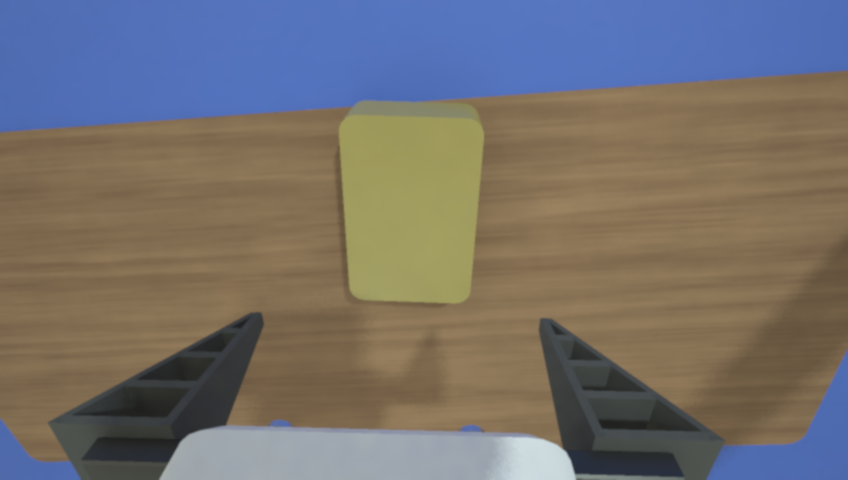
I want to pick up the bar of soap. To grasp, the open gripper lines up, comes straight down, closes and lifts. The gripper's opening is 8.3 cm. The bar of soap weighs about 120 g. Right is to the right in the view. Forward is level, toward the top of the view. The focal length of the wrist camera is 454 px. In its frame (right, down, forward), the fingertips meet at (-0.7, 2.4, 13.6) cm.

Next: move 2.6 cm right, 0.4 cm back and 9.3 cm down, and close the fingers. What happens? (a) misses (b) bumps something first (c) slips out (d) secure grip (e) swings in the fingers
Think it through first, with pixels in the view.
Open fingertips: (382, 202) and (555, 205)
Their height above the table: 1.2 cm
Way in: a finger hits the bar of soap at (378, 212).
Answer: b
